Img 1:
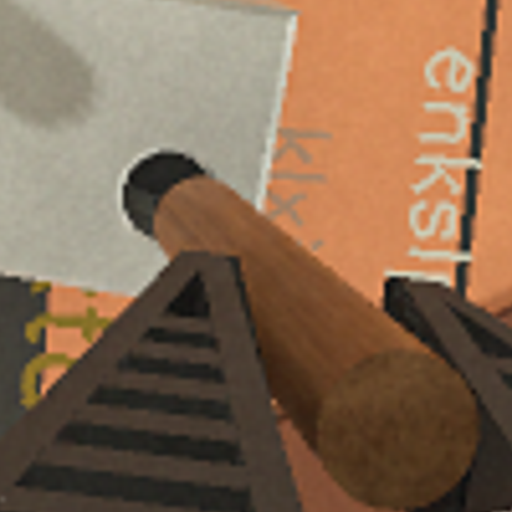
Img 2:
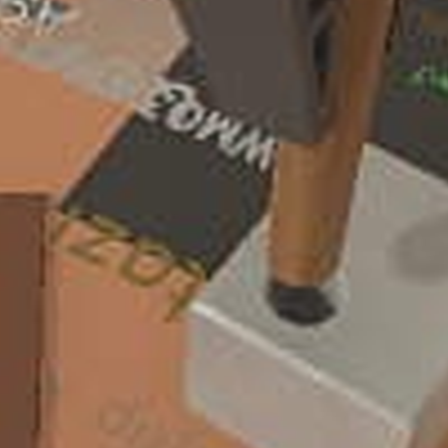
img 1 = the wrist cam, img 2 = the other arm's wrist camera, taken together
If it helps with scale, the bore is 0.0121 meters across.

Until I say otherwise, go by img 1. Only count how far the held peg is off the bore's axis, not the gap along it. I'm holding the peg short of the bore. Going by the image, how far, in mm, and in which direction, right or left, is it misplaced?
3.3 mm, right

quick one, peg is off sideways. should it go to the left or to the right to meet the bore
to the left

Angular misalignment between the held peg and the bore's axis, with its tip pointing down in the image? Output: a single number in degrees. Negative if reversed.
2

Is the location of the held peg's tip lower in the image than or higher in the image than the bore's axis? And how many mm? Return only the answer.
Lower, 0.4 mm

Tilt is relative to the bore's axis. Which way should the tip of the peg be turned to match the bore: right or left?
Right

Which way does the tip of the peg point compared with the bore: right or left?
Left

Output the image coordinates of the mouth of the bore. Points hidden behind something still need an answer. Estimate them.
[168, 197]

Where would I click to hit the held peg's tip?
[200, 223]

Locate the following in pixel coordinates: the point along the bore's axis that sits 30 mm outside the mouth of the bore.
[181, 251]

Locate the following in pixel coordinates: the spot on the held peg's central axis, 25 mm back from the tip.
[242, 266]

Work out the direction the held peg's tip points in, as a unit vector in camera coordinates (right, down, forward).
[-0.07, -0.07, 0.99]

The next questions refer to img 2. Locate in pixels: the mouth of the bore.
[305, 291]

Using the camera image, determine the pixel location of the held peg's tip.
[303, 255]

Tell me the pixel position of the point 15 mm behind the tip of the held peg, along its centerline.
[311, 201]

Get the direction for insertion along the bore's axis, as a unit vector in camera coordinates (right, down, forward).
[0.01, 0.53, 0.85]

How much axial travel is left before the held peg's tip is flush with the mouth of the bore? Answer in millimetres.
13.7 mm

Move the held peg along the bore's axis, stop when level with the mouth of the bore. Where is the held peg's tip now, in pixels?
[295, 305]

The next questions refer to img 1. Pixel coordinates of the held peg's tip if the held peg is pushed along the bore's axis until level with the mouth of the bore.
[193, 200]

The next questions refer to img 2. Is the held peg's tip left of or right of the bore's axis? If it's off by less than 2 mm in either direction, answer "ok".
ok
